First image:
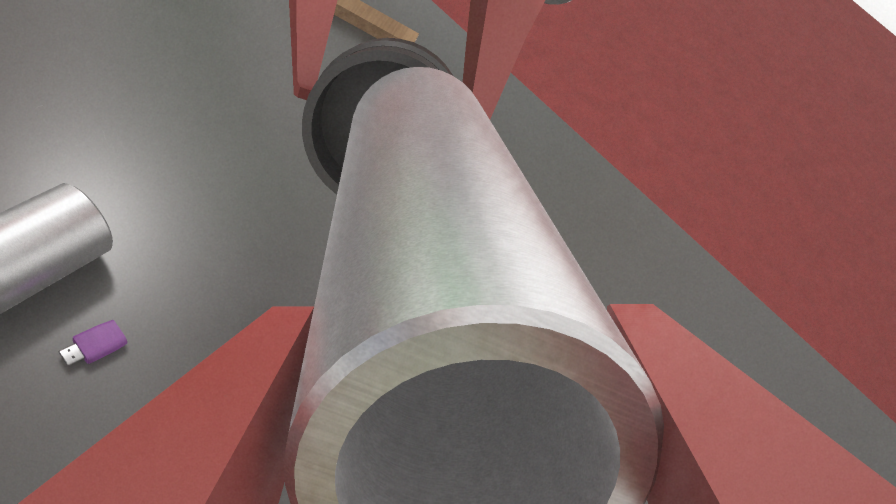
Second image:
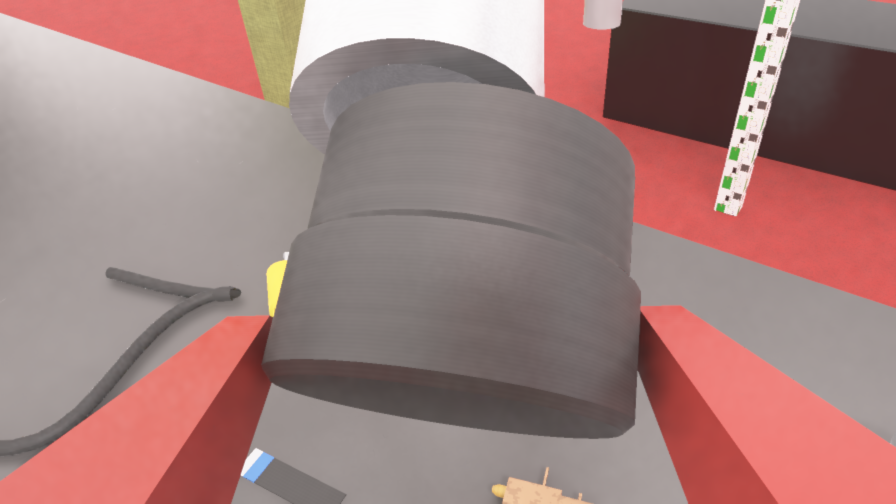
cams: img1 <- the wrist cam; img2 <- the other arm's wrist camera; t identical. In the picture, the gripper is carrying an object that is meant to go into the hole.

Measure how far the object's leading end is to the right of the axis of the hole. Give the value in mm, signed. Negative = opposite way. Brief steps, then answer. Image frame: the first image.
Tip at (419, 136), hole at (382, 133)
Gap along the axis ≈ 4.6 mm
Pushed straight in, it lands at (419, 133)
Its miss has a component of 37.6 px right
Scale that way ≈ 3.66 px/mm
Offset = 37.6 / 3.66 = 10.3 mm
=> 10.3

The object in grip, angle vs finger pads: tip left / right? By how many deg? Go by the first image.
6° left

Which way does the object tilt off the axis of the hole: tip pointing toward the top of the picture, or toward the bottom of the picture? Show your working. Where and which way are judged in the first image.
Tip at (419, 136)
50 mm back along its center line: (431, 203)
If it were straight, that would be at (411, 186)
The difference has a component of 17.1 px toward the bottom of the picture
At about 4.95 px/mm, that's 17.1 / 4.95 = 3.5 mm
Its back end leans asin(3.5 / 50) = 4° that way, so its tip points toward the top of the picture
=> up

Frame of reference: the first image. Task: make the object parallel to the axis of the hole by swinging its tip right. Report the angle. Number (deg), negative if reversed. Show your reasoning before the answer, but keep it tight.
Tip at (419, 136)
50 mm back along its center line: (431, 203)
If it were straight, that would be at (411, 186)
The difference has a component of 19.7 px right
At about 5.14 px/mm, that's 19.7 / 5.14 = 3.8 mm
Its back end leans asin(3.8 / 50) = 4° that way, so its tip points left
=> 4
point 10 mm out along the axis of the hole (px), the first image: (378, 141)
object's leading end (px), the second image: (417, 124)
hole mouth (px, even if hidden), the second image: (479, 172)
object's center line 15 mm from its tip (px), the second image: (424, 40)
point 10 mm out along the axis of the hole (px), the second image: (487, 113)
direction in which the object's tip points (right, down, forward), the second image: [-0.05, 0.93, -0.37]
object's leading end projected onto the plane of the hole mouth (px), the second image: (411, 152)

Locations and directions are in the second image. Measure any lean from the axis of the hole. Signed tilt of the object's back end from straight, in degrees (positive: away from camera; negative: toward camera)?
+3°

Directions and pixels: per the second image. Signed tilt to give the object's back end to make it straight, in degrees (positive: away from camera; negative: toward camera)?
-3°

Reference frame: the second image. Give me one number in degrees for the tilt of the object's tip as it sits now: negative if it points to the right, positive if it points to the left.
-5°
